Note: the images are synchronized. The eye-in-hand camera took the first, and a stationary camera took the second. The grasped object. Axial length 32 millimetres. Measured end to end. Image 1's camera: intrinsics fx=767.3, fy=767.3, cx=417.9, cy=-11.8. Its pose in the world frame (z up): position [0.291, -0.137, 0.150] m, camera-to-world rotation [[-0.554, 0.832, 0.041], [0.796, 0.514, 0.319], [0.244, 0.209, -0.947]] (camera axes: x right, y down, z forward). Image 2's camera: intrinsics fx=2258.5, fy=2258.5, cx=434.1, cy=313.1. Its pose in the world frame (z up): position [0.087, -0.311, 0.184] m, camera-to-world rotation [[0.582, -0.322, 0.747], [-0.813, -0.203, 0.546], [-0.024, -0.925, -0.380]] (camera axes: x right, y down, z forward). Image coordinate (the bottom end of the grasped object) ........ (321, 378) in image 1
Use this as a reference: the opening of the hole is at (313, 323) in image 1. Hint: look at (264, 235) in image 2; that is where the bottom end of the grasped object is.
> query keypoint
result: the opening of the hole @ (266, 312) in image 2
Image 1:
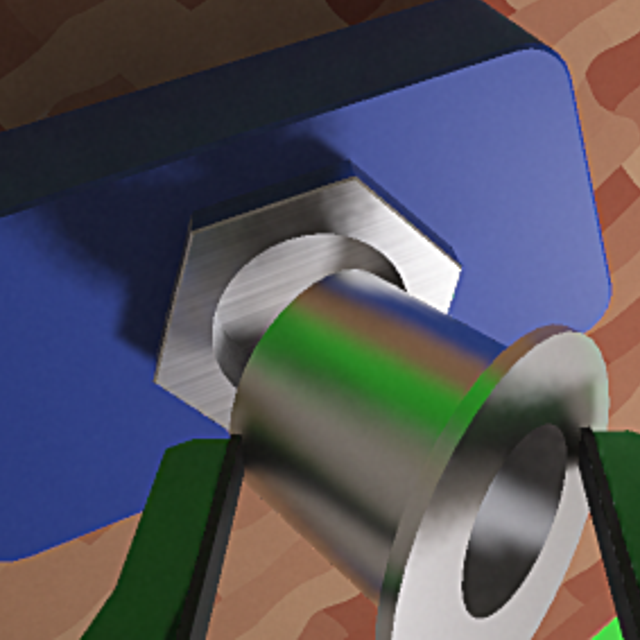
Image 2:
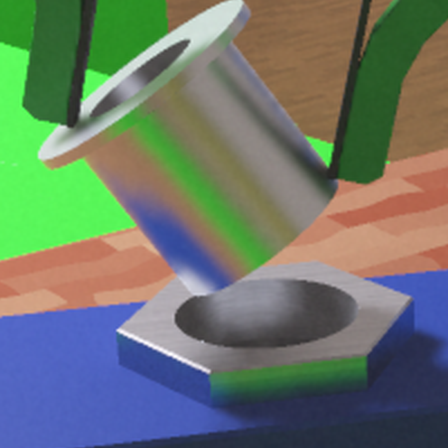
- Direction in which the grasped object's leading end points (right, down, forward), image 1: [-0.75, -0.14, 0.65]
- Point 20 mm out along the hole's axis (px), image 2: (260, 197)
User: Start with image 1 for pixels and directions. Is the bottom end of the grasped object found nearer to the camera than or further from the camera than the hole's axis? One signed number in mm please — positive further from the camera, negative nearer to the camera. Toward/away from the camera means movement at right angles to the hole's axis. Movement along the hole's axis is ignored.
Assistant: -2
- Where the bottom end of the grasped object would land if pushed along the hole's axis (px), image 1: (310, 315)
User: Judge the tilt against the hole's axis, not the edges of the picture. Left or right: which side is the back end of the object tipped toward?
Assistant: Right
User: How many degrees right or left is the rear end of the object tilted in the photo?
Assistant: 34° right.
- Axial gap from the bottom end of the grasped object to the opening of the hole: 14 mm
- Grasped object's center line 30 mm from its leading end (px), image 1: (501, 505)
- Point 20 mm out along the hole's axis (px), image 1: (331, 419)
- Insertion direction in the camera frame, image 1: [-0.24, -0.21, 0.95]
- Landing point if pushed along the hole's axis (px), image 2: (268, 315)
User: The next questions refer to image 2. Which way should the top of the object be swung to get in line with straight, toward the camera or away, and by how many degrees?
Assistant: Toward the camera, 4°
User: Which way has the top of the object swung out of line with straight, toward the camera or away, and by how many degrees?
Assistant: Away from the camera, 4°
